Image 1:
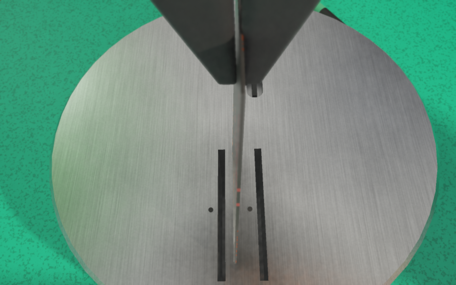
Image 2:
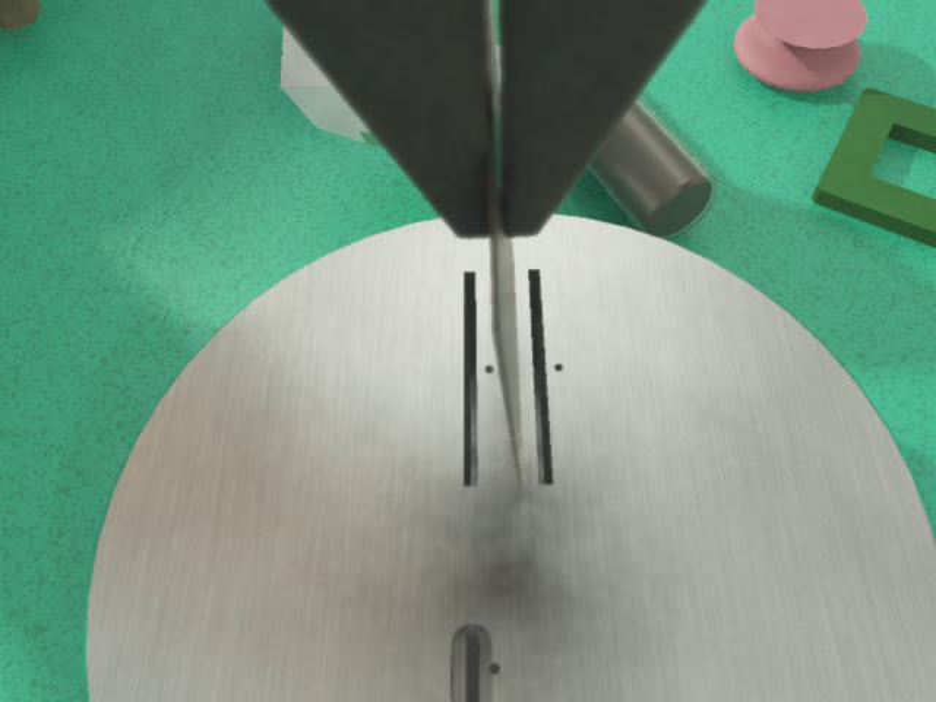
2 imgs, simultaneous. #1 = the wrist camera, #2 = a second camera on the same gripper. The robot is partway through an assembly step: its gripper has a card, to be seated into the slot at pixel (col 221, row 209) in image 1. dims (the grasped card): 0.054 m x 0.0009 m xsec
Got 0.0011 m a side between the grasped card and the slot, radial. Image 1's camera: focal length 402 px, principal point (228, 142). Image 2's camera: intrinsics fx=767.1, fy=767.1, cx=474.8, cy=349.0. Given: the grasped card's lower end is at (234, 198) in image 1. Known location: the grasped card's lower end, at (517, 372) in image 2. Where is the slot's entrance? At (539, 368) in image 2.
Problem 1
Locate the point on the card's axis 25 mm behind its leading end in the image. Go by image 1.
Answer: (235, 162)
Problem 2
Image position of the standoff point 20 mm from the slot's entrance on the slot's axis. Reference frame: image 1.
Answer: (218, 190)
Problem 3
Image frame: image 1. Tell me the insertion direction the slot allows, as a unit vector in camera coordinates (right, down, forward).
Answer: [0.04, 0.50, 0.86]
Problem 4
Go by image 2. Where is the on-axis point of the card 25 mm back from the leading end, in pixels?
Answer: (512, 328)
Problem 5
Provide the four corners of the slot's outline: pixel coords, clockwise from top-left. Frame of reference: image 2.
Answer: (527, 269), (540, 268), (553, 484), (538, 484)
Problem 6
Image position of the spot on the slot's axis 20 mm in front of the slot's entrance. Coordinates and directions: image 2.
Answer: (542, 322)
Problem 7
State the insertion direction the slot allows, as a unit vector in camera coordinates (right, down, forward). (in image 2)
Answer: [0.04, 0.50, 0.86]
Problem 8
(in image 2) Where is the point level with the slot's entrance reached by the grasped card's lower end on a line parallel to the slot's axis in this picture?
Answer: (517, 380)
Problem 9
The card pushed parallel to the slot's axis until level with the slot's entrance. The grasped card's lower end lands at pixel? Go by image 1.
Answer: (234, 202)
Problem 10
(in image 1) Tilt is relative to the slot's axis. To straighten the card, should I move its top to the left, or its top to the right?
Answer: Top to the left
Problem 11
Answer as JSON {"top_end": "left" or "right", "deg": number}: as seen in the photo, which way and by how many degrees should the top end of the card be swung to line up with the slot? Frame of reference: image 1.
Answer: {"top_end": "left", "deg": 4}
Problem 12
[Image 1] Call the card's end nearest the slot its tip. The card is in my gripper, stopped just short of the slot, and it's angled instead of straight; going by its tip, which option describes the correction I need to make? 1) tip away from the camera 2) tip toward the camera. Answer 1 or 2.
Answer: 1
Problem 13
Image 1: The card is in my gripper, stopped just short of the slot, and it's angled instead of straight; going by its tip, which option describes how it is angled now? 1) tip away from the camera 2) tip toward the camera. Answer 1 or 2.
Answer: 2
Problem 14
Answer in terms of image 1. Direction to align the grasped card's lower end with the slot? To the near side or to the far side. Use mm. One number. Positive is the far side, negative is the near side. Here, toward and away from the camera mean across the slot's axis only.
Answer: -2.6
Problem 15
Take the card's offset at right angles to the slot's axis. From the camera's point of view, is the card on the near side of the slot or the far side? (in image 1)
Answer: The far side.
